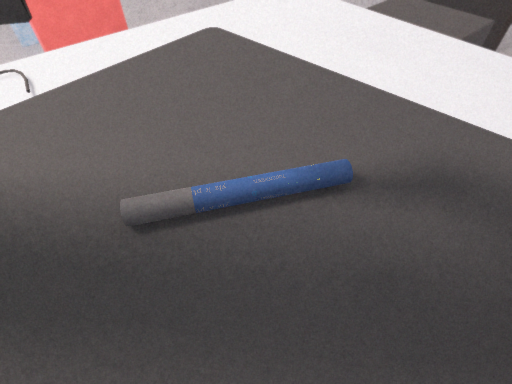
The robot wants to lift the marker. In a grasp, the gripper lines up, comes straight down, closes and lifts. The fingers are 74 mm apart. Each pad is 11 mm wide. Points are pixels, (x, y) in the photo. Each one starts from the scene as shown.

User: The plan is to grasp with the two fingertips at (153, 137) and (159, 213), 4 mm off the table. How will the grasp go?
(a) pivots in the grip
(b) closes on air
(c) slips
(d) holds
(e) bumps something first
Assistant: e

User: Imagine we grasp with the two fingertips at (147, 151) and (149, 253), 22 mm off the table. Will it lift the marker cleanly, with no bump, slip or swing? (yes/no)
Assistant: no

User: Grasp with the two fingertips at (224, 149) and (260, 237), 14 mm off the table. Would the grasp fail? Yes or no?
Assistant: Yes
